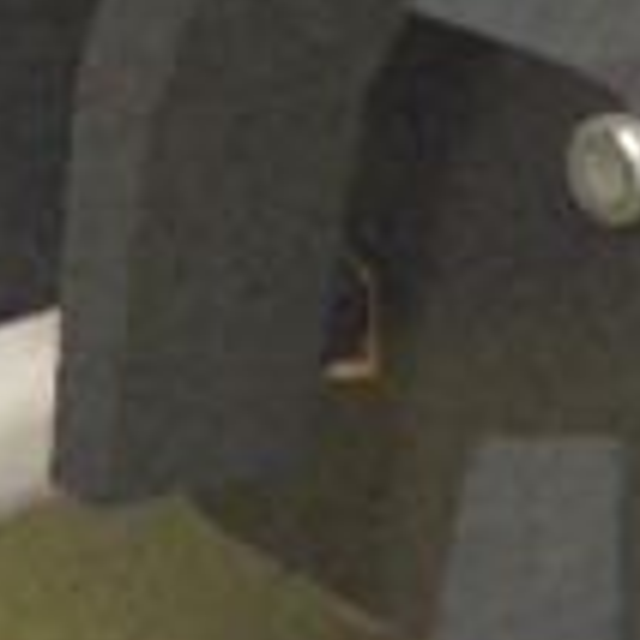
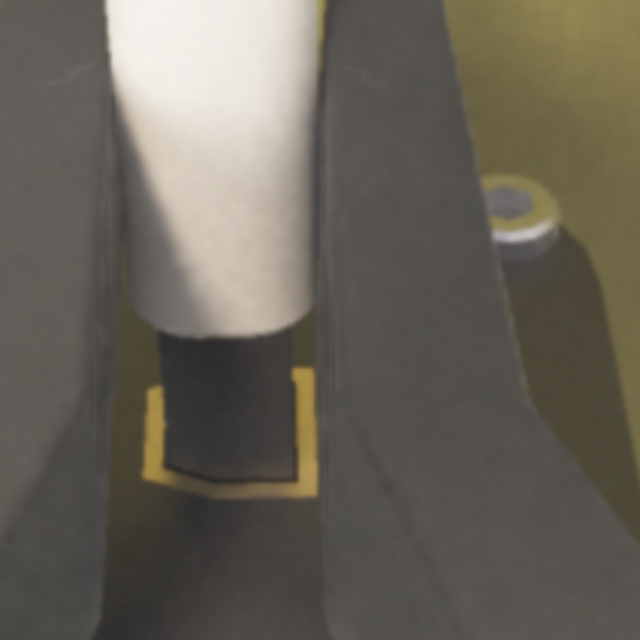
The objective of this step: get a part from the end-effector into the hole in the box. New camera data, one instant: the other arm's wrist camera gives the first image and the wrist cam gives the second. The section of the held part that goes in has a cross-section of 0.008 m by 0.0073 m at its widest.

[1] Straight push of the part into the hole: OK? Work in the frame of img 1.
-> Yes. It's lined up and straight, so slide it straight in.
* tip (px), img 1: [329, 305]
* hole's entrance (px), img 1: [331, 307]
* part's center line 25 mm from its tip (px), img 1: [50, 403]
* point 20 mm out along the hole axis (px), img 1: [111, 384]
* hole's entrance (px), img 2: [230, 431]
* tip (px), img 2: [230, 432]
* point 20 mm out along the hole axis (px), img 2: [219, 159]
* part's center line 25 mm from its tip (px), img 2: [216, 81]
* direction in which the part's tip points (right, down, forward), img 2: [0.03, 0.79, 0.62]
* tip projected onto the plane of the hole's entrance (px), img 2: [230, 434]
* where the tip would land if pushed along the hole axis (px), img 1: [331, 304]
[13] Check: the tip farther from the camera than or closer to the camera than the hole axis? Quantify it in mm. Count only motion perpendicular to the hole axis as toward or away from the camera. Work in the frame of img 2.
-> closer, 0.2 mm
